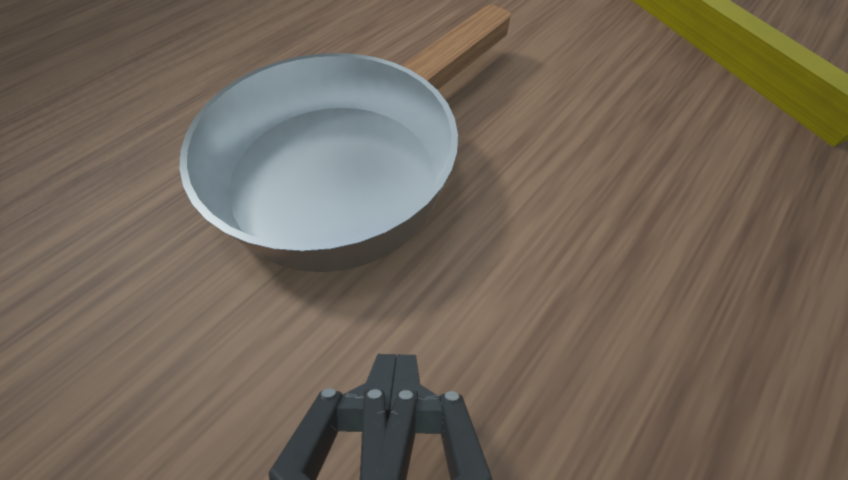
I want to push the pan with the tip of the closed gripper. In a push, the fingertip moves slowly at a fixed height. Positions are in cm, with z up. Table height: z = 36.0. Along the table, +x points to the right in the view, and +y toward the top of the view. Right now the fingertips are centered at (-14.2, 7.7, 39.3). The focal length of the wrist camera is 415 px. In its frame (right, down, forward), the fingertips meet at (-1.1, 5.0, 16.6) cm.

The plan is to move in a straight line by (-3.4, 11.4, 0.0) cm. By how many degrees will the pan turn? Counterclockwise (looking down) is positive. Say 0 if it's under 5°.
0
